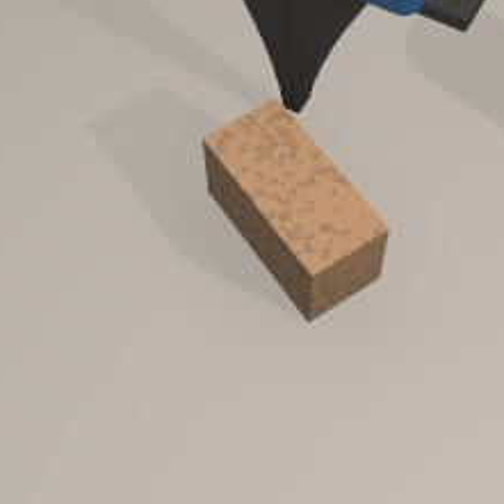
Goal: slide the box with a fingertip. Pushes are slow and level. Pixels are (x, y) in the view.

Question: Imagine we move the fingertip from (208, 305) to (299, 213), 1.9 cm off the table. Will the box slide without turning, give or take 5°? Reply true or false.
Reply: false
